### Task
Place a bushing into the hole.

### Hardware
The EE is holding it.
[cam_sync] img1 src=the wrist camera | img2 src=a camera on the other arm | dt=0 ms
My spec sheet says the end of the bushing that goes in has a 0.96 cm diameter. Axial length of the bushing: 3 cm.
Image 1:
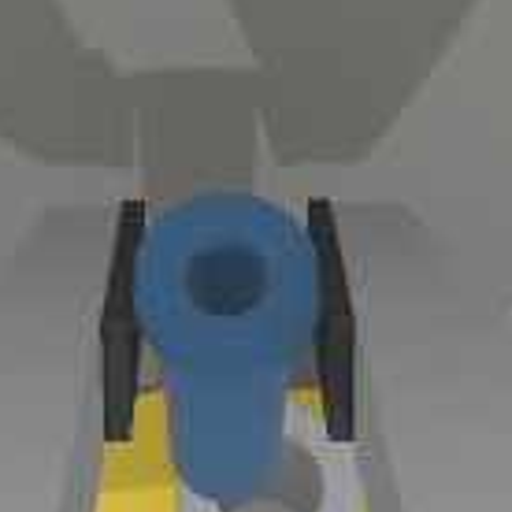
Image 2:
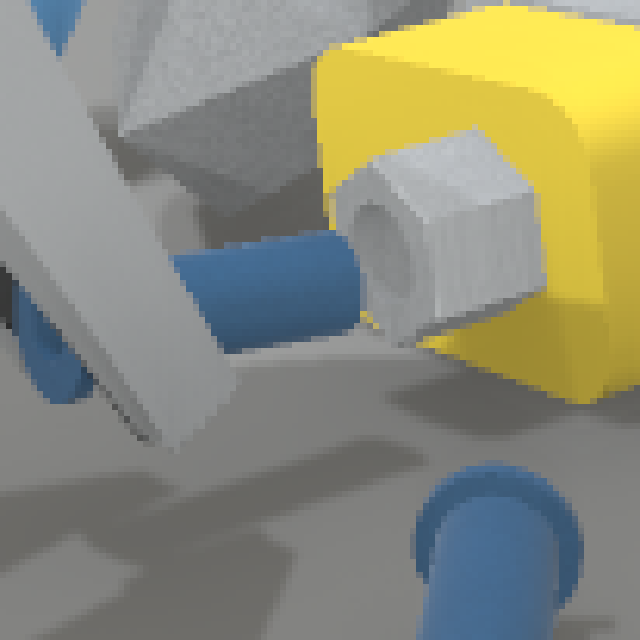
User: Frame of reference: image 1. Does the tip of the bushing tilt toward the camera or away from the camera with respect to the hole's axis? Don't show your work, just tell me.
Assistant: Away
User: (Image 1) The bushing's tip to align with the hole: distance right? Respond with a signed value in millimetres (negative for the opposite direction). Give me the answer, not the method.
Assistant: +4
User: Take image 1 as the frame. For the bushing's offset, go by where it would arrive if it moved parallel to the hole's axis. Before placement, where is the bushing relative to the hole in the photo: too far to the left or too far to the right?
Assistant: It's too far to the left.
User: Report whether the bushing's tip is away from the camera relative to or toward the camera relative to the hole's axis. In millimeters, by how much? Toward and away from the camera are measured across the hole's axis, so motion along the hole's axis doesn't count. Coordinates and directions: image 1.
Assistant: 0 mm
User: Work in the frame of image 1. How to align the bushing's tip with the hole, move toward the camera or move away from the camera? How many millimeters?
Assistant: 0 mm
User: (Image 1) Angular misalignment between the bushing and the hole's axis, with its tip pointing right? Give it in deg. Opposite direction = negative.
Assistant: -1
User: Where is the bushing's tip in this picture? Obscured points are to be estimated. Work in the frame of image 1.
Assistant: (224,443)
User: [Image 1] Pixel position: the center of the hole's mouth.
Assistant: (268,484)
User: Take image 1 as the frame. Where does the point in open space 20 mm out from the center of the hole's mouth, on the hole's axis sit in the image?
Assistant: (273,366)
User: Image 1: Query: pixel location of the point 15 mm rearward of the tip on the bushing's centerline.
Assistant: (225,369)
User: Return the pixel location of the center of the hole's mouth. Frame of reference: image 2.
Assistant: (382,254)
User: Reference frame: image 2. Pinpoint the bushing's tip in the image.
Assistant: (335,282)
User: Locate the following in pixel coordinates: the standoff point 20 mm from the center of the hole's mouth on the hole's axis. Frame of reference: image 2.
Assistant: (202,308)
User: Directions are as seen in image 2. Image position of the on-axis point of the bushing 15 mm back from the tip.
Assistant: (194,305)
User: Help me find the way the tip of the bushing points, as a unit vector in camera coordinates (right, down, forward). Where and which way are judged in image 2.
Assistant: [0.90, -0.08, 0.43]
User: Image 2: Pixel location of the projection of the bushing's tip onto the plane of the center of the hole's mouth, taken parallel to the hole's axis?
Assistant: (405,260)
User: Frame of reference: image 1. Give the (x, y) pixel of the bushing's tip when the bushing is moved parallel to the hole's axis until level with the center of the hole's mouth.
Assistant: (225,485)
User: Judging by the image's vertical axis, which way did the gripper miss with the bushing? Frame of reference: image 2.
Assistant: Down
